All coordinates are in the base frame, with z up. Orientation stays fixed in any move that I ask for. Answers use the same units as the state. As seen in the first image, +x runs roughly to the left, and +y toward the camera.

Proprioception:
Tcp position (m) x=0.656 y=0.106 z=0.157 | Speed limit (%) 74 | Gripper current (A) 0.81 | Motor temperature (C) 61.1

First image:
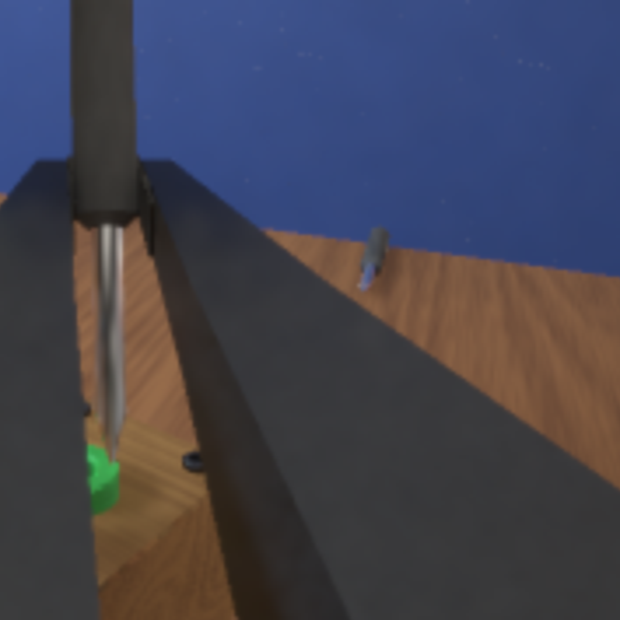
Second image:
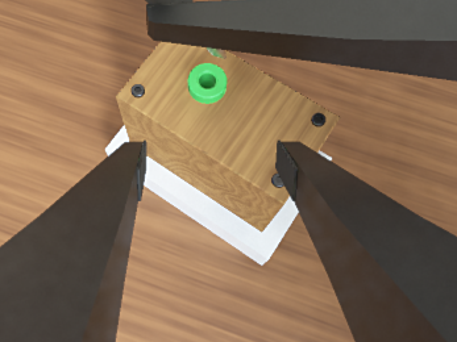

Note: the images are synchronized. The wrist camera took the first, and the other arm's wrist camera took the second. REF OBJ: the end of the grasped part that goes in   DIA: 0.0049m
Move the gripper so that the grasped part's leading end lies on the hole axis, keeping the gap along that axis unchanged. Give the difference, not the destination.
x=0.005 y=-0.006 z=0.000
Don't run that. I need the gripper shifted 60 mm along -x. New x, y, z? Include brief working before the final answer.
Now at x=0.656 y=0.106 z=0.157
Move by x=-0.060 y=0.000 z=0.000
x: 0.656 - 0.060 = 0.596
y: 0.106 + 0.000 = 0.106
z: 0.157 + 0.000 = 0.157
Final answer: x=0.596 y=0.106 z=0.157
